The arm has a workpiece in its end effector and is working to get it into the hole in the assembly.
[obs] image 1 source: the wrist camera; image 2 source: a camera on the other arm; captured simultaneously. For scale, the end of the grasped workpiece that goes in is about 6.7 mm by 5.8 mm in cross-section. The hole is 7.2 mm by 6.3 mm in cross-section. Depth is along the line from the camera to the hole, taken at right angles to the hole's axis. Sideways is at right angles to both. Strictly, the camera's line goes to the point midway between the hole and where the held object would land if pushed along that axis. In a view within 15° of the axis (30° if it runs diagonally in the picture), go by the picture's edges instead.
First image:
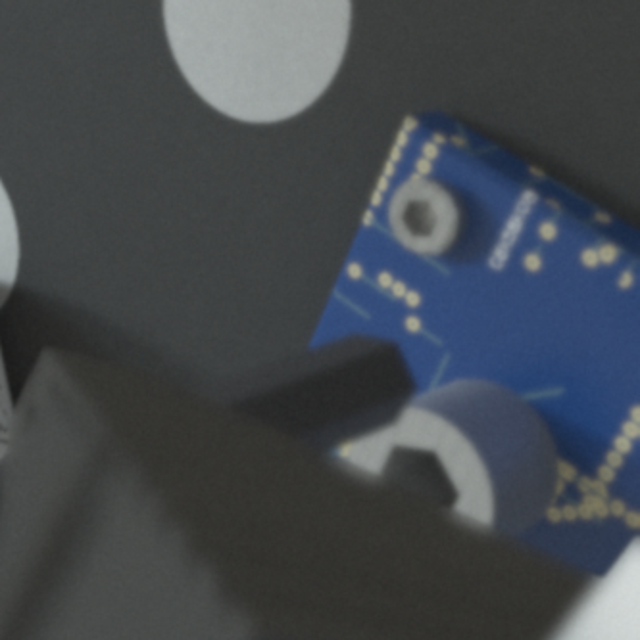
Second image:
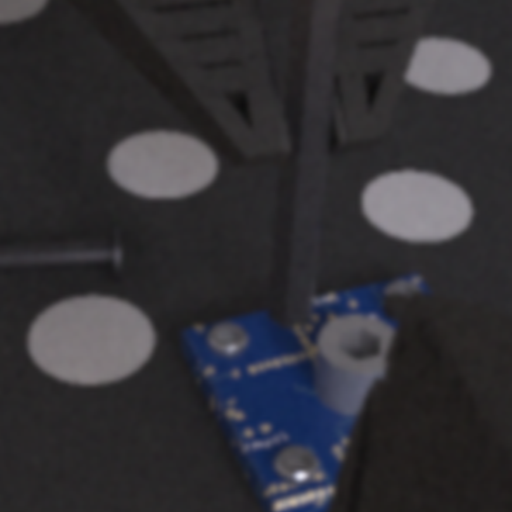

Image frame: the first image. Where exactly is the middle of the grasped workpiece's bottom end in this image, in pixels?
(379, 376)
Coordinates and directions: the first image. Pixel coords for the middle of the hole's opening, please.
(417, 487)
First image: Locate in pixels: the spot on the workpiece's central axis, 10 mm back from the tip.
(285, 413)
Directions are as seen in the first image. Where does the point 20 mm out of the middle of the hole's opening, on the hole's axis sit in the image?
(244, 568)
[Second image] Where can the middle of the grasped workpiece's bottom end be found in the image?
(289, 315)
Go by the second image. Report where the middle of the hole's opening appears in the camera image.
(359, 343)
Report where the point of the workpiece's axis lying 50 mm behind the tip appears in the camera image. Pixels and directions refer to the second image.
(317, 12)
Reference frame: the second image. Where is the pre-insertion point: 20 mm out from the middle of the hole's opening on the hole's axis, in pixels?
(373, 241)
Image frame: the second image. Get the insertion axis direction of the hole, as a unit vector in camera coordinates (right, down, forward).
[-0.06, 0.79, 0.61]
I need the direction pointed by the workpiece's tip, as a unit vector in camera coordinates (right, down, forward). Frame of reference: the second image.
[-0.06, 0.79, 0.61]
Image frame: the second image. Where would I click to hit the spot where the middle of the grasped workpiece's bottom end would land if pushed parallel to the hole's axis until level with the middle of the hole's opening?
(284, 369)
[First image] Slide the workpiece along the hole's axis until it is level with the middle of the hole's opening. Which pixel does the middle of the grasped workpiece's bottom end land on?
(470, 341)
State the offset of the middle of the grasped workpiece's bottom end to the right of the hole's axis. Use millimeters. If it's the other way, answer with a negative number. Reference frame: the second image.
-10.5
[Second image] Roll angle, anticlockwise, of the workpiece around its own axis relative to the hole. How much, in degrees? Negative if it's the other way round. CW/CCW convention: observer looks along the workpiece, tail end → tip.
-6
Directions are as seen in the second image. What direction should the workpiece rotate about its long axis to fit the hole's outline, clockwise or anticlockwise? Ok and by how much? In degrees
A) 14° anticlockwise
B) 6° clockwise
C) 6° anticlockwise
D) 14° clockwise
C
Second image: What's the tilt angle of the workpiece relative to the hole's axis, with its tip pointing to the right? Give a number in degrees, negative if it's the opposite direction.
0
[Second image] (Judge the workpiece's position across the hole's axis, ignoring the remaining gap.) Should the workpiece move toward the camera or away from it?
away
